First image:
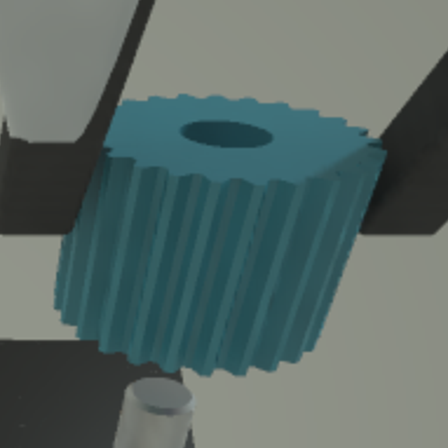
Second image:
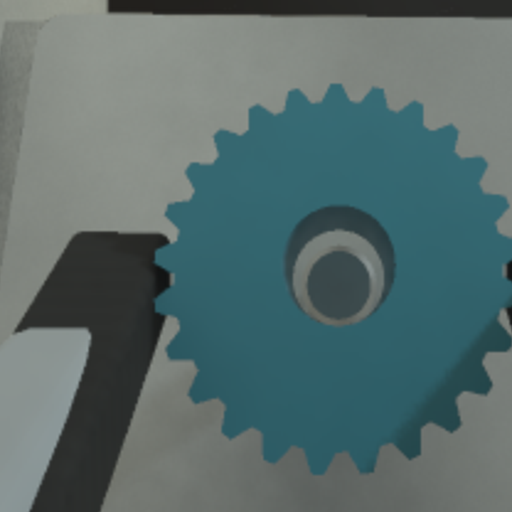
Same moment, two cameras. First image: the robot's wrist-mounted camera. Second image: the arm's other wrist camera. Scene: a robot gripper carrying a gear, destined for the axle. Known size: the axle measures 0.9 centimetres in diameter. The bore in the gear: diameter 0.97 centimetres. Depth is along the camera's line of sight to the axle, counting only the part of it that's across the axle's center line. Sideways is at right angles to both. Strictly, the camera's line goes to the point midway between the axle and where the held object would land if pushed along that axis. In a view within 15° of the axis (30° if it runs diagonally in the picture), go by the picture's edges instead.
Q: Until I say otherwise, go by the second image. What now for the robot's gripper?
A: It's lined up and straight, so guide it straight on.
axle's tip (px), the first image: (161, 392)
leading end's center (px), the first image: (181, 310)
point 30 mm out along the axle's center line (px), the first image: (218, 165)
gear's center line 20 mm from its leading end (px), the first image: (222, 146)
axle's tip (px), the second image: (338, 284)
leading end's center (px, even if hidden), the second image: (338, 277)
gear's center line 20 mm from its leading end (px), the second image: (338, 265)
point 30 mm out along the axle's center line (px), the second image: (339, 268)
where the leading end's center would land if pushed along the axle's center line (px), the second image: (338, 283)
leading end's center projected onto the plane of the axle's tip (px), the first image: (161, 391)
